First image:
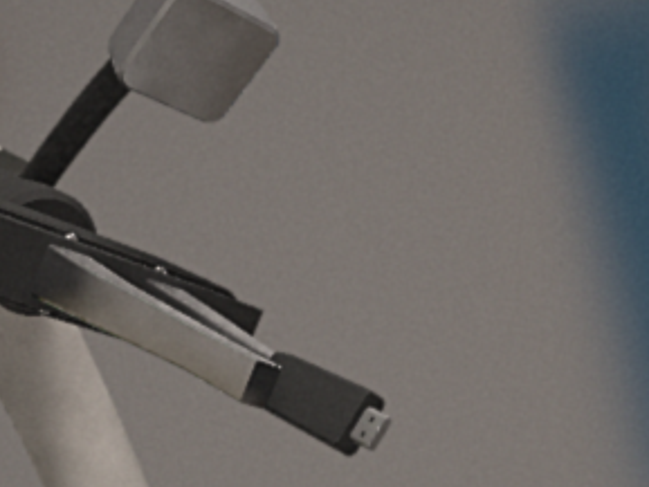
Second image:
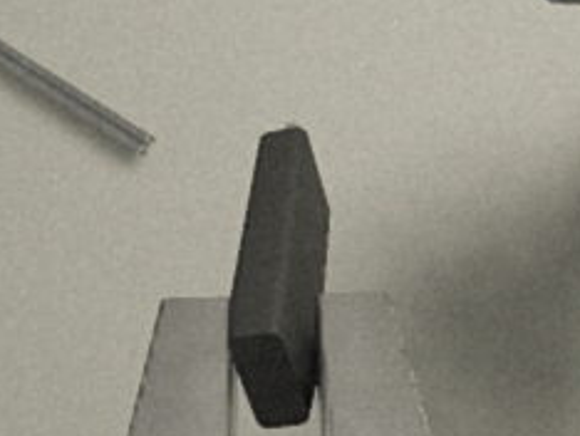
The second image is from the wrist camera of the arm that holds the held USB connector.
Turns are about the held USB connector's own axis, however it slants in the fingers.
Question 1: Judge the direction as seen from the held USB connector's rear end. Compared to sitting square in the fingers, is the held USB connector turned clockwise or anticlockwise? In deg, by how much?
Anticlockwise, 13.5 deg

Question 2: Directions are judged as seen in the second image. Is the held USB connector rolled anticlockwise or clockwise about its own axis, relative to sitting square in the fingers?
Anticlockwise

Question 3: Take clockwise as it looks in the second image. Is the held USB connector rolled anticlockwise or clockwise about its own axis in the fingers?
Anticlockwise

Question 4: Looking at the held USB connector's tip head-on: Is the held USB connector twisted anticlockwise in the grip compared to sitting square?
No
